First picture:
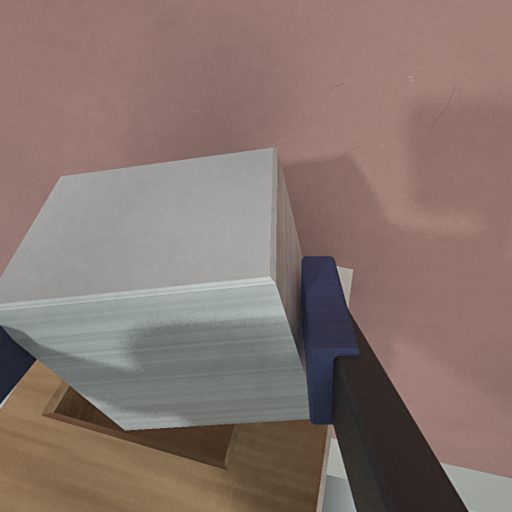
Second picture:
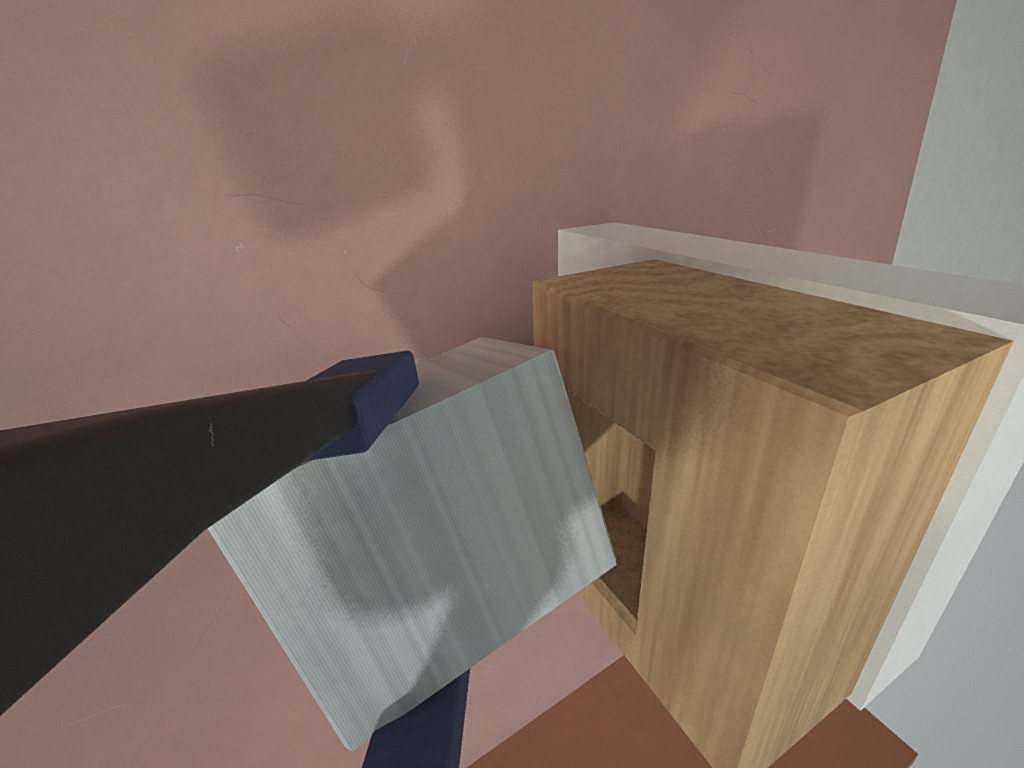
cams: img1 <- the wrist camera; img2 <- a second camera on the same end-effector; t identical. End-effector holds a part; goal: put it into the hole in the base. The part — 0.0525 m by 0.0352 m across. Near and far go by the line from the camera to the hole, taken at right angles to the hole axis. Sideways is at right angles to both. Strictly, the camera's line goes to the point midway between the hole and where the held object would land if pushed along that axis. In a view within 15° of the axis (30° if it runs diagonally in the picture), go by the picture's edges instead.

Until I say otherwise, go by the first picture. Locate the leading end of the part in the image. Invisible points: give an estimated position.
(226, 358)

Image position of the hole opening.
(162, 370)

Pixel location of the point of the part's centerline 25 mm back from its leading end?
(202, 315)

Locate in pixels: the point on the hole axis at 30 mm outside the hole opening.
(140, 322)

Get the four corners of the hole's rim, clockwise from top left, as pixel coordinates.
(115, 302), (259, 335), (223, 460), (51, 409)

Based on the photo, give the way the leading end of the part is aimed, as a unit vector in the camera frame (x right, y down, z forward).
[0.17, 0.74, 0.64]

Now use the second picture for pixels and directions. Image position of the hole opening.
(591, 502)

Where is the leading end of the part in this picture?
(547, 441)

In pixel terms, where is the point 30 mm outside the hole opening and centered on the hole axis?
(489, 546)

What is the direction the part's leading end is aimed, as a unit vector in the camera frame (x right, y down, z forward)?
[0.84, -0.40, 0.35]

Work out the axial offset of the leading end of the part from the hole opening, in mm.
11.3

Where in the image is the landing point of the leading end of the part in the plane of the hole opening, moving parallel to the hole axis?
(585, 428)

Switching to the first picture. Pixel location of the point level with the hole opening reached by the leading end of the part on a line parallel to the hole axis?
(229, 374)

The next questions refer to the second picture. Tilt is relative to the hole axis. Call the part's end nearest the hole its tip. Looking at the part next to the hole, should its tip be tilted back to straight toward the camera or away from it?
Its tip should be tilted back away from the camera.

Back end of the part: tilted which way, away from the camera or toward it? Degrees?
Away from the camera, 5°

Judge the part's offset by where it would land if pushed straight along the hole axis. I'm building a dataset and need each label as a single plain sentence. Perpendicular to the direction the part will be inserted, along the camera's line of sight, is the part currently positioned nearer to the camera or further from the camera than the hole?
It is positioned nearer to the camera.

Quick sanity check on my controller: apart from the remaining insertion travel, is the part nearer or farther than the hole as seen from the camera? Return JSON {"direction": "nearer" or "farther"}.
{"direction": "nearer"}

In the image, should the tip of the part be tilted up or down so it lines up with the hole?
down

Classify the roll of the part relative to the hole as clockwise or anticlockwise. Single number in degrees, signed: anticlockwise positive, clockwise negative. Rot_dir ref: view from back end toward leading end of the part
13

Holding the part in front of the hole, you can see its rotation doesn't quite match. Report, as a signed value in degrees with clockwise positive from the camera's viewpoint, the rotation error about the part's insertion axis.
-13 degrees

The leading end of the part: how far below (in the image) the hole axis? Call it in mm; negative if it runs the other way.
-18.1

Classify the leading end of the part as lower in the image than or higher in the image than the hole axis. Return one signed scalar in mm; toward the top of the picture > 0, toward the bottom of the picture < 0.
18.1

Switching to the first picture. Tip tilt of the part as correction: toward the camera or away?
As correction, the tip should be tilted 5° away from the camera.

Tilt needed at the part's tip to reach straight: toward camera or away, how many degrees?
Away, 5°

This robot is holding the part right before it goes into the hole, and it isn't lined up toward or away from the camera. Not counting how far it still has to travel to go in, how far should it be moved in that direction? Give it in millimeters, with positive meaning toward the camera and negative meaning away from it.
-10.6 mm

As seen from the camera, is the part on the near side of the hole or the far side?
near
